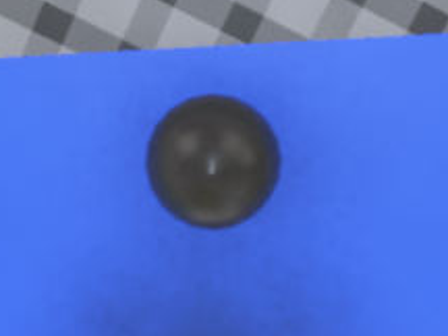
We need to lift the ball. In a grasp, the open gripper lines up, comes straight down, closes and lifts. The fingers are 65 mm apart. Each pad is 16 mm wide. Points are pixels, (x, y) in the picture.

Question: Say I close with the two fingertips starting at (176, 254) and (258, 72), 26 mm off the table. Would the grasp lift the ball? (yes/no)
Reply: yes
